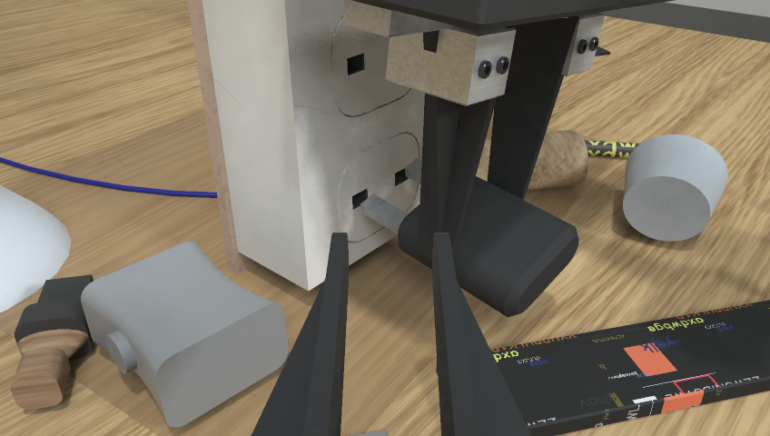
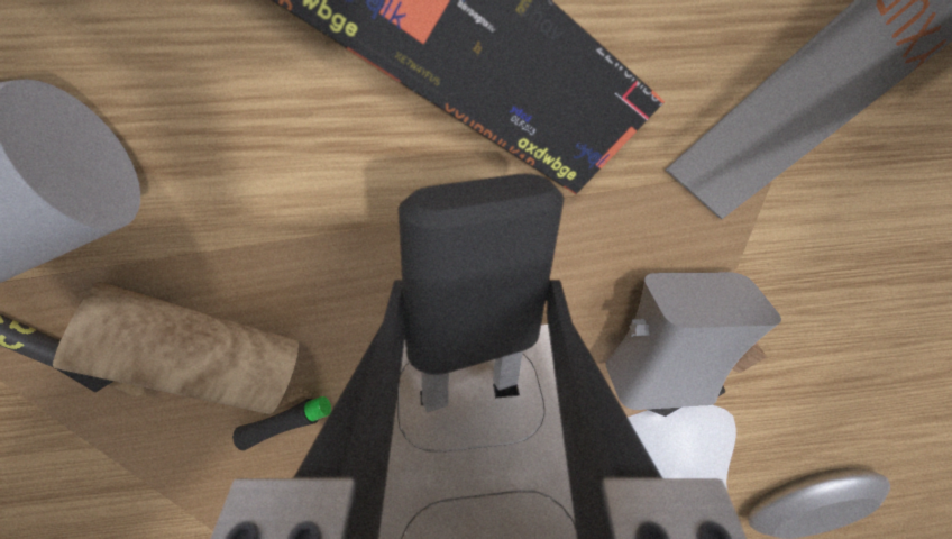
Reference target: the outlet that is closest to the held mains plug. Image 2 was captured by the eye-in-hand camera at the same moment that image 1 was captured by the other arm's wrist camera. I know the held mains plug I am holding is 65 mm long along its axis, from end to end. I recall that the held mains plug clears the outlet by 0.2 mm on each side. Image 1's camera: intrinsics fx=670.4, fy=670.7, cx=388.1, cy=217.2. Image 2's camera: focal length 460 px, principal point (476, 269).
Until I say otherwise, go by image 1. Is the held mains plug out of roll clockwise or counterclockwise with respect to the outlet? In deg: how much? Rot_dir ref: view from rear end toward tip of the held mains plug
Counterclockwise, 16°
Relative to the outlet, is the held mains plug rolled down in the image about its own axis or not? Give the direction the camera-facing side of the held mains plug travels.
Yes
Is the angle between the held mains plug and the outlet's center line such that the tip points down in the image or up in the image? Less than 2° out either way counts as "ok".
Up
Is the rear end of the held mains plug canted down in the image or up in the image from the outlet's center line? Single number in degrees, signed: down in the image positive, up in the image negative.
7
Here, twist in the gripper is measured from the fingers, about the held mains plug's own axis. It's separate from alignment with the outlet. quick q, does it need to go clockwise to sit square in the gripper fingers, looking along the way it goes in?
yes
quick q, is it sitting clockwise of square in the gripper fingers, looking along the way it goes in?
no
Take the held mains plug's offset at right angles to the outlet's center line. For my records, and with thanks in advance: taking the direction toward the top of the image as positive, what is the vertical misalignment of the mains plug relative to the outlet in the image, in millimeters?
+1.9 mm
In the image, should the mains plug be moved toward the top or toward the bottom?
Bottom
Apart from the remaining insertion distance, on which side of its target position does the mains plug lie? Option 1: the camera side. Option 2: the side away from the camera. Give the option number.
1
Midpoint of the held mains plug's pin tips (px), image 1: (388, 184)
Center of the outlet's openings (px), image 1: (381, 187)
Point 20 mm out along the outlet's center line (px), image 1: (426, 205)
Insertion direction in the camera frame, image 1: [-0.76, -0.33, 0.56]
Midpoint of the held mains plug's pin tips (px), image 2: (471, 393)
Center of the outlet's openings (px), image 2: (469, 393)
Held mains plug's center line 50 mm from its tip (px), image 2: (481, 250)
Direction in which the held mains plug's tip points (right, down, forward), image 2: [-0.05, 0.81, 0.59]
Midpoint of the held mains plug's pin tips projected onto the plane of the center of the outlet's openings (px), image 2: (471, 400)
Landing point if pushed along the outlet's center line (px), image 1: (381, 181)
